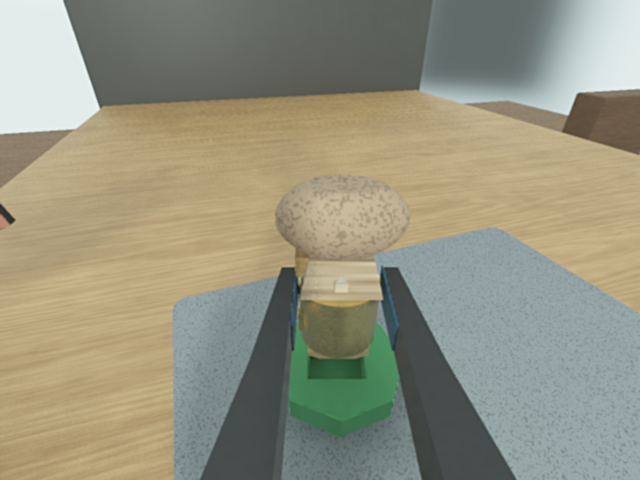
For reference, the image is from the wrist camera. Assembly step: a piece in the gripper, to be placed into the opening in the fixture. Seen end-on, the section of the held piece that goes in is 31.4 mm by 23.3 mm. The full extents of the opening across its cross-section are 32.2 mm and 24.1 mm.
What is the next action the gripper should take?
It's lined up and straight, so guide it straight in.
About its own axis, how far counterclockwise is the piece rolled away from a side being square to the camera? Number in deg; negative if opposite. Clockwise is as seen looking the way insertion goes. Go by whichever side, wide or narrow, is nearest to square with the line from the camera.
+4
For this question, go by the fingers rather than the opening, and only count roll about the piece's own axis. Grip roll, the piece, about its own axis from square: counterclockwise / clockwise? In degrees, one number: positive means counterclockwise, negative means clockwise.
0
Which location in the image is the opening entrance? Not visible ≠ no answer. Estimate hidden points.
(336, 360)
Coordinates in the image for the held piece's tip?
(336, 348)
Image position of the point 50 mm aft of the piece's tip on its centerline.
(339, 279)
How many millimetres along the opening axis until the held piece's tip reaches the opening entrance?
10.6 mm
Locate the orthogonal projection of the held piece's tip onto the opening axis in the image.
(336, 348)
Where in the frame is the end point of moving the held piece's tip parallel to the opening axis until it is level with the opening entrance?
(336, 360)
